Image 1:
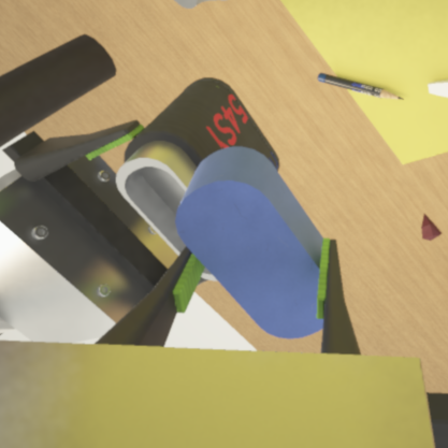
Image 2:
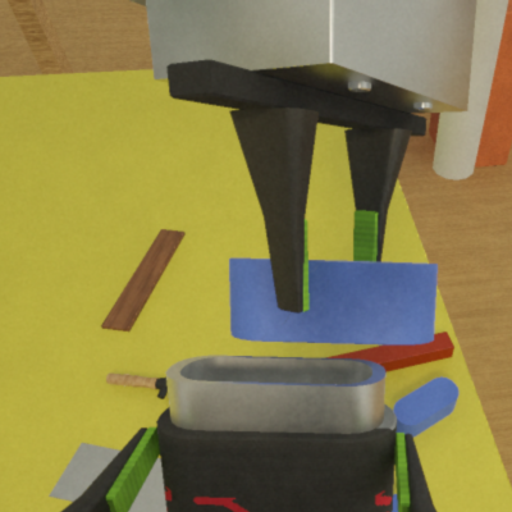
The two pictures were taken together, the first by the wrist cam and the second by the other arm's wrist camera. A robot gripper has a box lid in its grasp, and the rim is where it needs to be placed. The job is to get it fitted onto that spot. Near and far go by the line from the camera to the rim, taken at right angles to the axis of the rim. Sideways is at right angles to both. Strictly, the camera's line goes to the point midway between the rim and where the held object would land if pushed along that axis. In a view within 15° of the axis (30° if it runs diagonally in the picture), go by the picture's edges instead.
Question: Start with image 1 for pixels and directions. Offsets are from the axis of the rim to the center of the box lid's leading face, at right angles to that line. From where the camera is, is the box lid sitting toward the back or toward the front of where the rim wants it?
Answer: front
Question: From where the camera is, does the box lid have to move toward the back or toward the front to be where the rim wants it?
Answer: back
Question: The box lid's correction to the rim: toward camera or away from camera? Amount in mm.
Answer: Away from camera, 13.2 mm.
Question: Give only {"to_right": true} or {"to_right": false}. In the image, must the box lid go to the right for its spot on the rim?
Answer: {"to_right": false}
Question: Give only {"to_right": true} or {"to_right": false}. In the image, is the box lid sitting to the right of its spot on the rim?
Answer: {"to_right": true}
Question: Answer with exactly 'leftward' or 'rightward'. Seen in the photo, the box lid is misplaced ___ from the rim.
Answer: rightward
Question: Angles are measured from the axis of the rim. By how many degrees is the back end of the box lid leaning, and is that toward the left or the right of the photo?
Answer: 4°, toward the right.
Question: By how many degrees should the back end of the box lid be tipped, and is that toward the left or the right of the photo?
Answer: 4°, toward the left.
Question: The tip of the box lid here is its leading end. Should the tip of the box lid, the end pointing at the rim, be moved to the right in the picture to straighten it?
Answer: Yes
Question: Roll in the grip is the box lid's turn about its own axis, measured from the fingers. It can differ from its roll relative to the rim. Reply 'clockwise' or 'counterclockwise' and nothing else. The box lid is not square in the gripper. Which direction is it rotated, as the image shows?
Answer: counterclockwise
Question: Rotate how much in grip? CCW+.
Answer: -30°
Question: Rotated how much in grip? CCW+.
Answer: +30°
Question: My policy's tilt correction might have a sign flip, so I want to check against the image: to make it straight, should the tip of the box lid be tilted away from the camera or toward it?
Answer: The tip should be tilted toward the camera.
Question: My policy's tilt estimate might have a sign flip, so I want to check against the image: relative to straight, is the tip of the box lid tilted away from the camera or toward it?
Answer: The tip is tilted away from the camera.
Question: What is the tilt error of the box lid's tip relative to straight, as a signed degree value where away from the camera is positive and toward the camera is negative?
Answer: +5°
